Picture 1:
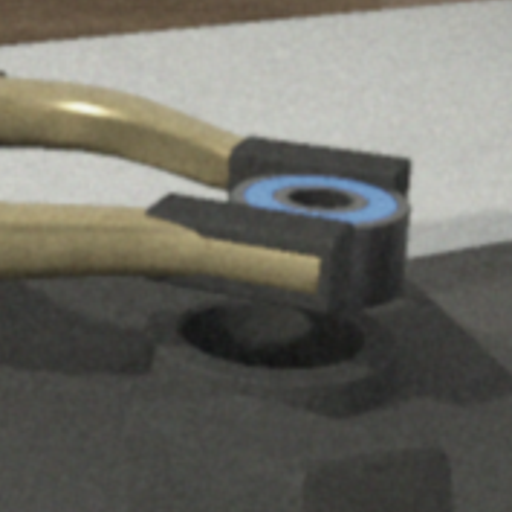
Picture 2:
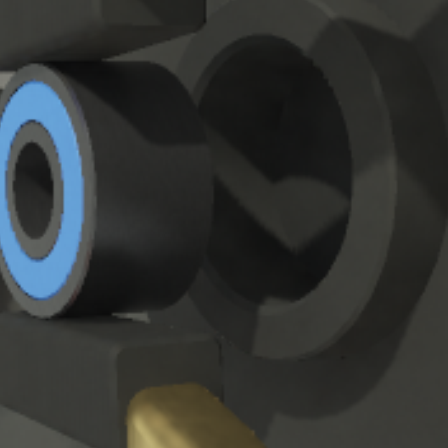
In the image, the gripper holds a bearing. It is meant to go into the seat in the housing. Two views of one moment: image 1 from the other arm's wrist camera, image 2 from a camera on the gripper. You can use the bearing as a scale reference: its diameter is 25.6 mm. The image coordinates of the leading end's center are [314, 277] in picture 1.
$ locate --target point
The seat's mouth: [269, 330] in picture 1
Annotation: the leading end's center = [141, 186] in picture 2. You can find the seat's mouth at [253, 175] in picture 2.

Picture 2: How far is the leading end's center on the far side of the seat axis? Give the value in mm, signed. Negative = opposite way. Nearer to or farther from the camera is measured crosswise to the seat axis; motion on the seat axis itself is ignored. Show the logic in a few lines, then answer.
Picture 2: leading end at [141, 186], seat at [253, 175]
Picture 1: leading end at [314, 277], seat at [269, 330]
Let g be the gap along the axis, d the offset away from picture 2's camera, and s the offset downward in picture 2
s ≈ 0.7 mm
In picture 2 it looks 11.0 mm out along the axis: 0.81 g + 0.59 d = 11.0
In picture 1 it looks 5.9 mm across the axis (right is positive): 0.96 d + 0.28 s = 5.9
Solving: g = 9.3 mm, d = 5.9 mm
=> 5.9
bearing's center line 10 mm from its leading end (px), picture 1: [319, 212]
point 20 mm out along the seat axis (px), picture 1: [278, 203]
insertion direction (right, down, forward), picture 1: [-0.02, 0.96, 0.28]
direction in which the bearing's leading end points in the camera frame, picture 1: [-0.02, 0.96, 0.28]
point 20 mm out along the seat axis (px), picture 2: [72, 181]
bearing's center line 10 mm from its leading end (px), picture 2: [52, 189]
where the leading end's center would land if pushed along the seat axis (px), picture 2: [219, 183]
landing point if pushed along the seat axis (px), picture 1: [309, 337]
